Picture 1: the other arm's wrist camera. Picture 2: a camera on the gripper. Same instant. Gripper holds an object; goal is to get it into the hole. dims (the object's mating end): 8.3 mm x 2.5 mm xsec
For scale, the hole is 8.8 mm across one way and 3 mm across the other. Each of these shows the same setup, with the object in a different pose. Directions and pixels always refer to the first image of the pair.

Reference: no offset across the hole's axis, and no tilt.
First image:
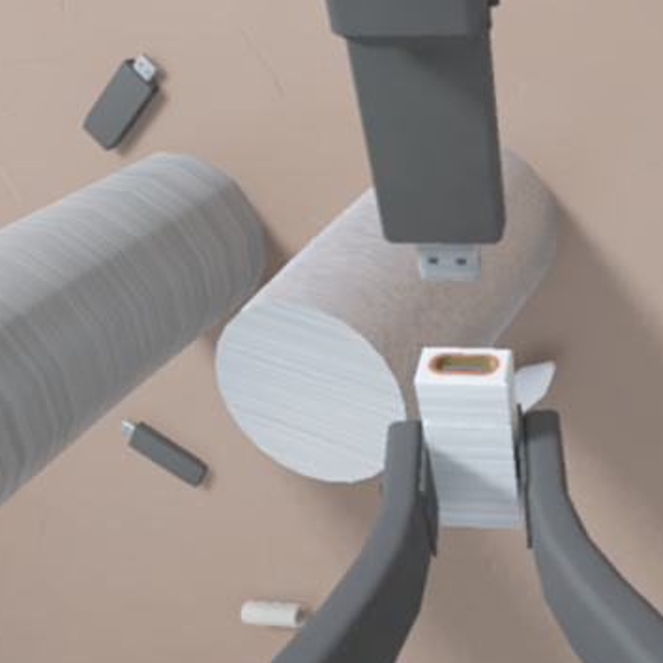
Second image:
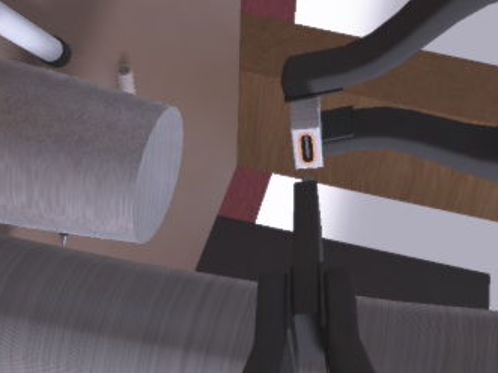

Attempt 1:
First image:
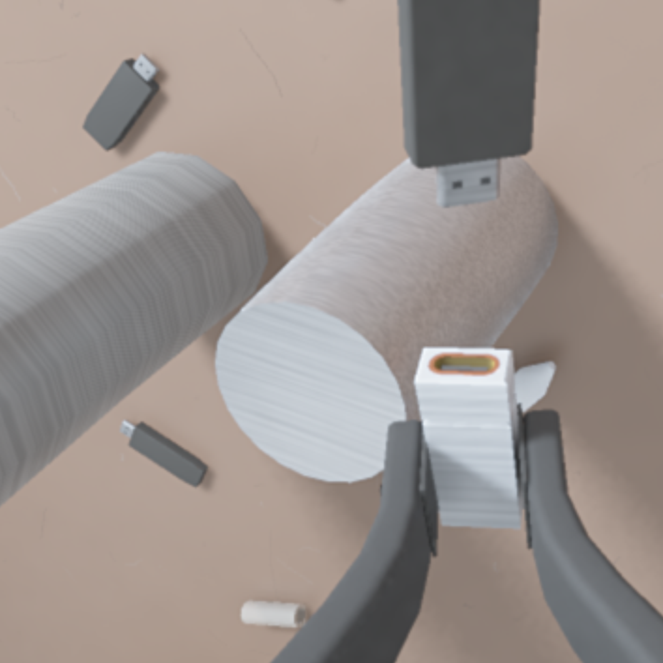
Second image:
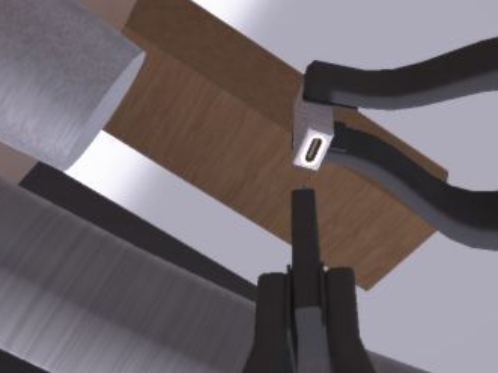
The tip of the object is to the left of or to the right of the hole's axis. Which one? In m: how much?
0.0033 m right
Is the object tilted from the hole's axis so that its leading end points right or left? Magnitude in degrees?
5.8° left
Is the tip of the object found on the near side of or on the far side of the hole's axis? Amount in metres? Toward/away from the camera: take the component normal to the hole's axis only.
0.0029 m to the far side
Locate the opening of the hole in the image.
[464, 364]
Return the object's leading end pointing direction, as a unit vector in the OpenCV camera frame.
[-0.06, 0.78, 0.62]

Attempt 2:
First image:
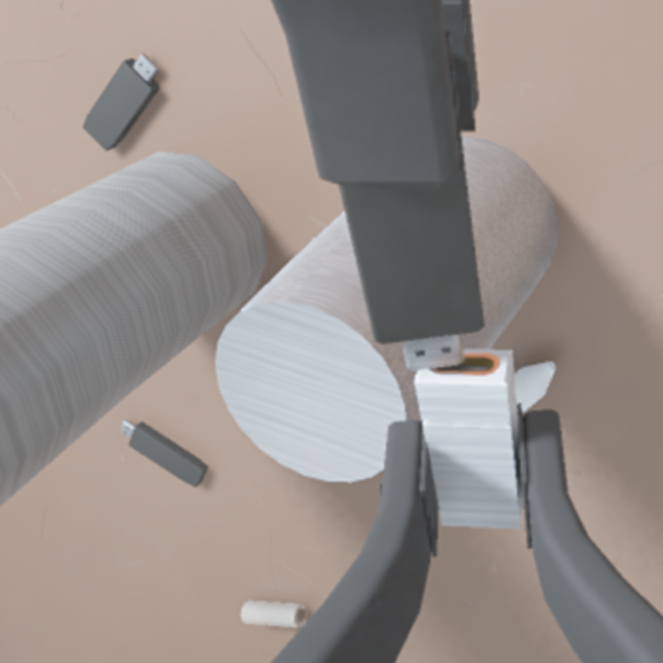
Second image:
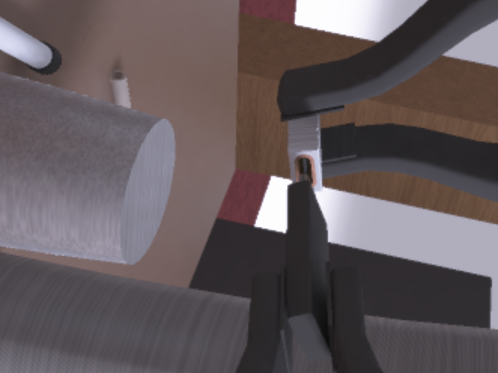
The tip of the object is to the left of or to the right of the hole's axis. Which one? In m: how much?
0.0039 m left
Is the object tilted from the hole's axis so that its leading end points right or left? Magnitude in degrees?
0.3° right
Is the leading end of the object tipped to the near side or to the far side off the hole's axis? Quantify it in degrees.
0.1° to the far side
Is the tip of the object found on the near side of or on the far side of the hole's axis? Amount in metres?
0.0010 m to the far side
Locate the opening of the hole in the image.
[464, 364]
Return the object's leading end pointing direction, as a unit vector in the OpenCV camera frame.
[0.05, 0.78, 0.63]

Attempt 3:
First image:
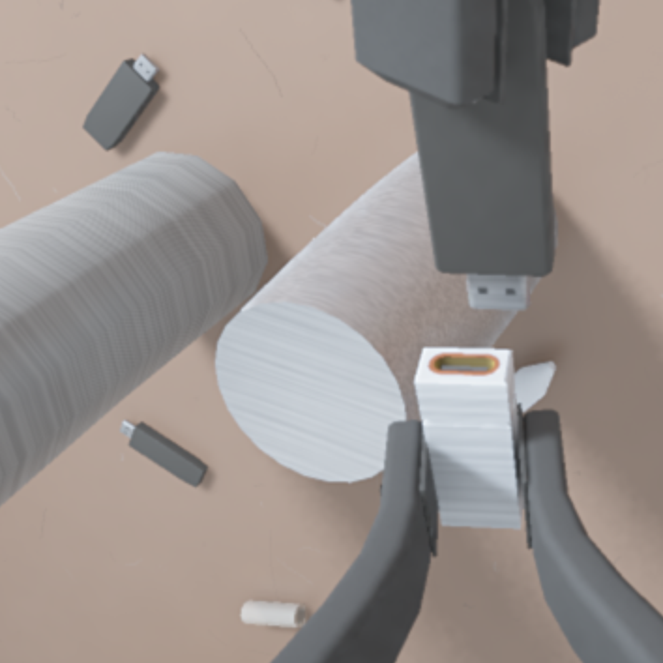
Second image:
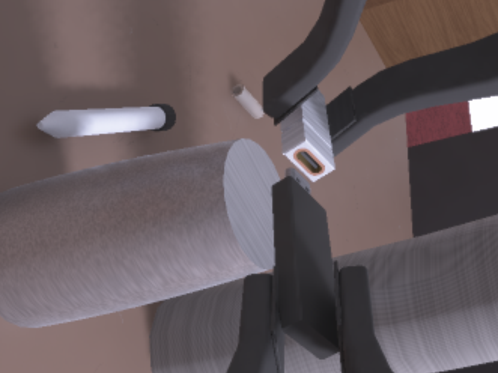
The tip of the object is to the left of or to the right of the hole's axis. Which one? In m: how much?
0.0059 m right
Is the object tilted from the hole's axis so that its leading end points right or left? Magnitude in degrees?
0.0°
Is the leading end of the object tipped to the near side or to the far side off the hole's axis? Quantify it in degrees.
0.0°
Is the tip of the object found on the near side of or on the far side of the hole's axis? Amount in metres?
0.0013 m to the near side
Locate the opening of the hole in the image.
[464, 364]
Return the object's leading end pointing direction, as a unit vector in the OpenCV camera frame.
[0.05, 0.78, 0.63]

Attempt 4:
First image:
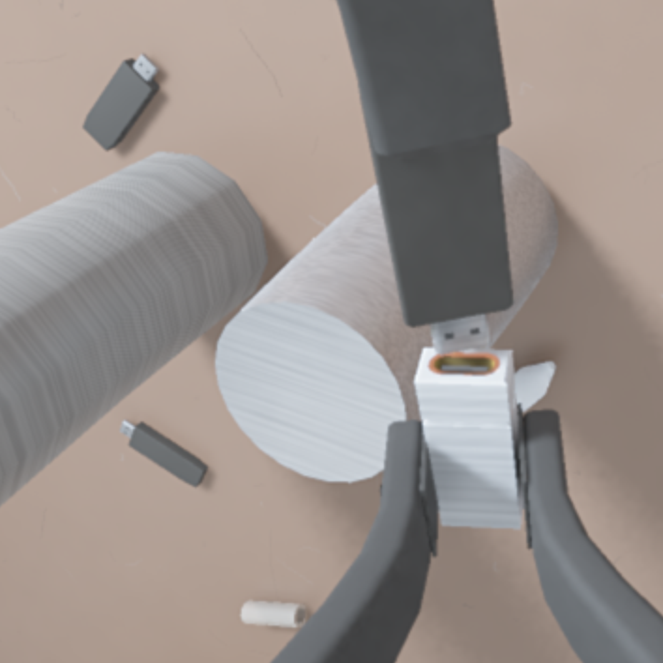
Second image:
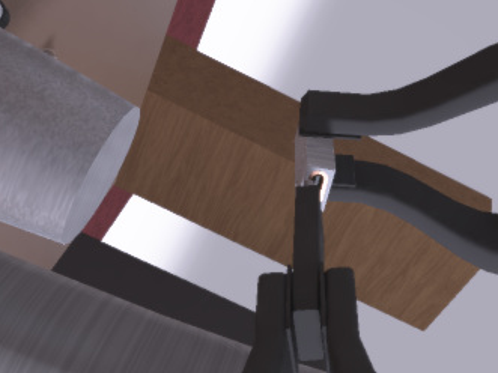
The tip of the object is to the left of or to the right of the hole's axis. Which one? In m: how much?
0.0003 m right
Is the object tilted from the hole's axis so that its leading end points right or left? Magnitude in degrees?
0.4° right
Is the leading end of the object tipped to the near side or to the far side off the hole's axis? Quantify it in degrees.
1.8° to the near side
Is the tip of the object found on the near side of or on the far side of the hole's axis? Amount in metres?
0.0013 m to the far side
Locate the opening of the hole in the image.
[464, 364]
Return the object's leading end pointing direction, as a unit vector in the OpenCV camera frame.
[0.06, 0.80, 0.60]

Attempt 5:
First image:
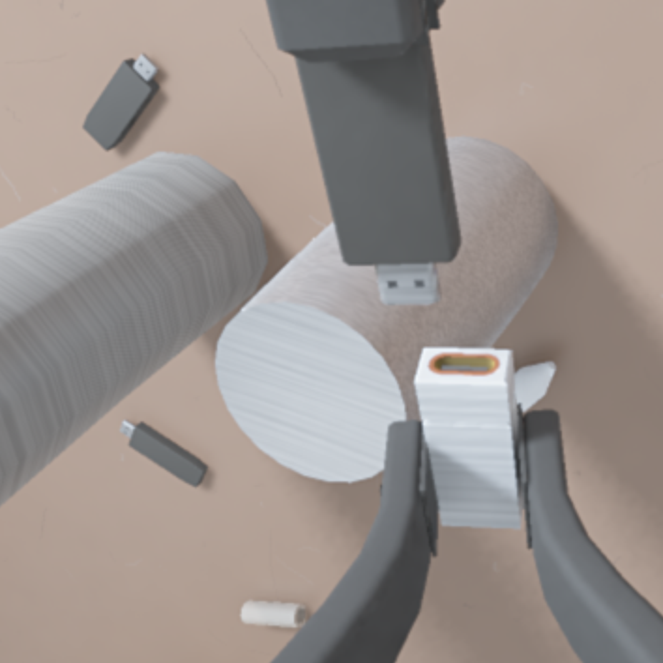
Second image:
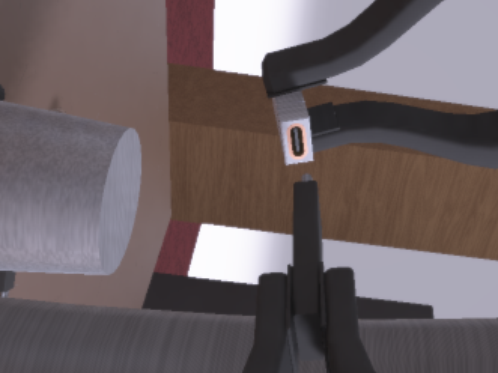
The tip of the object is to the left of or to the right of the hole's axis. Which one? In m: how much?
0.0057 m left
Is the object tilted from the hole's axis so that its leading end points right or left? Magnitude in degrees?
1.1° right
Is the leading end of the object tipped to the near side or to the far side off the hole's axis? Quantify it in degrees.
8.3° to the near side
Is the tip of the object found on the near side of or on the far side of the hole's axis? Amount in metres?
0.0012 m to the far side
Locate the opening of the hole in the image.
[464, 364]
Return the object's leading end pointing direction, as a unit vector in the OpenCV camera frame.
[0.09, 0.85, 0.51]
